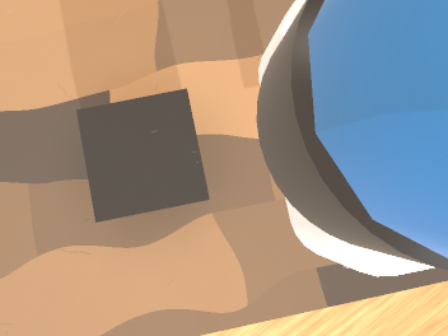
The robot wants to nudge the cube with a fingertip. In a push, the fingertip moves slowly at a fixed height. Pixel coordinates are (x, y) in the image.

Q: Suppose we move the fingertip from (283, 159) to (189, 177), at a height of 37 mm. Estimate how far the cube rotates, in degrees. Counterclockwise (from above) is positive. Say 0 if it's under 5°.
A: -8

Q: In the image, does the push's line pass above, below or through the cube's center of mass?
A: Below it

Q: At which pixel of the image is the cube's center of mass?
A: (146, 158)
